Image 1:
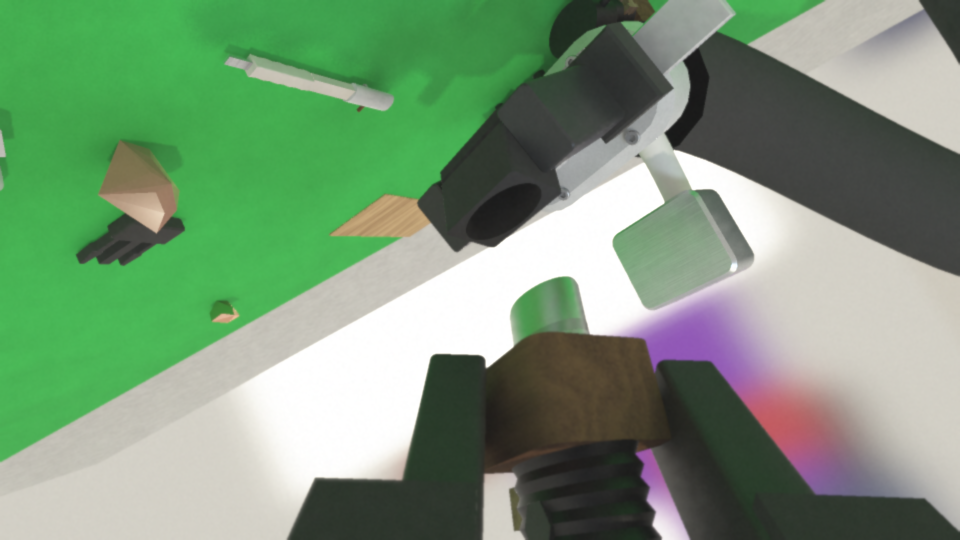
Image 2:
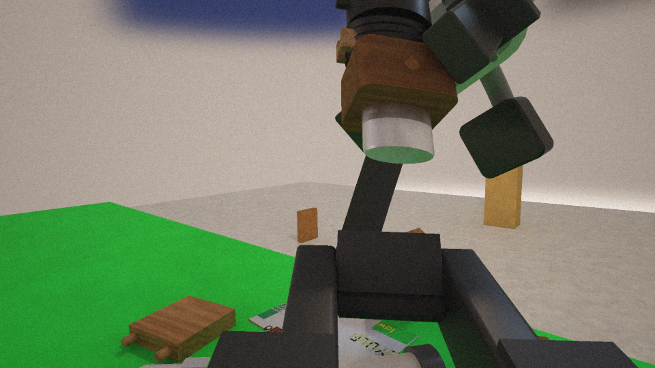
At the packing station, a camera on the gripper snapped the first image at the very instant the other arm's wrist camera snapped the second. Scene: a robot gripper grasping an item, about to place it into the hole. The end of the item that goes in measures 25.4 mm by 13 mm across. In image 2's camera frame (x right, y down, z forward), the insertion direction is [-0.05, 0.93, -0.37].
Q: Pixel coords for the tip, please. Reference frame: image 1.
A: (541, 299)
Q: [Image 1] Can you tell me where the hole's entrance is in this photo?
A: (502, 213)
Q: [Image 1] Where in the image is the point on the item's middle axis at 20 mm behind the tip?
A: (556, 380)
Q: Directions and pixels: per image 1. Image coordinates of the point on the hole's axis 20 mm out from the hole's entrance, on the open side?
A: (514, 277)
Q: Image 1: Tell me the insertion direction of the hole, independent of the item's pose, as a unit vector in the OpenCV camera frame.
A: [-0.12, -0.86, 0.50]
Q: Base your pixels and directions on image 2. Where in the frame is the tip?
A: (399, 155)
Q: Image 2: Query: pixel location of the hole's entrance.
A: (384, 238)
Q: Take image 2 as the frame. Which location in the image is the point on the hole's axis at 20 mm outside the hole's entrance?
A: (383, 180)
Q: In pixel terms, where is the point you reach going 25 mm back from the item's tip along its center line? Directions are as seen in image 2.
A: (394, 94)
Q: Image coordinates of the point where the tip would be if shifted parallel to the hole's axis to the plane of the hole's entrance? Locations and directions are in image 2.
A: (402, 237)
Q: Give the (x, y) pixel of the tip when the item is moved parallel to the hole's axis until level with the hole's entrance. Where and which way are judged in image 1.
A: (521, 206)
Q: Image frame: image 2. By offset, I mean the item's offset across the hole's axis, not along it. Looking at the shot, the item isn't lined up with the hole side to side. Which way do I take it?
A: Left
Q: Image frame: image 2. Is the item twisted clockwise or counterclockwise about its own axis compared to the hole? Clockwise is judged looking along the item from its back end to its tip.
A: counterclockwise
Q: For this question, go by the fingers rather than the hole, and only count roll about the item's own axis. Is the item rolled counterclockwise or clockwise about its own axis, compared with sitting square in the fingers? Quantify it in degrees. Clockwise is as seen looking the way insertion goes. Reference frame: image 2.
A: 24° clockwise
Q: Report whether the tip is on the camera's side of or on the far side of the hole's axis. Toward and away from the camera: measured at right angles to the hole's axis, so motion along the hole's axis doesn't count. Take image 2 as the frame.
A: camera's side
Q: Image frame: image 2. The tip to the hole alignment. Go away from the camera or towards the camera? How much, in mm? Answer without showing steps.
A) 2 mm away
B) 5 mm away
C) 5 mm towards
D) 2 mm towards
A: A
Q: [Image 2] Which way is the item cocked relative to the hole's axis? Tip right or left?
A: right
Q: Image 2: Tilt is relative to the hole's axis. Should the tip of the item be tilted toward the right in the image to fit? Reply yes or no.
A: no
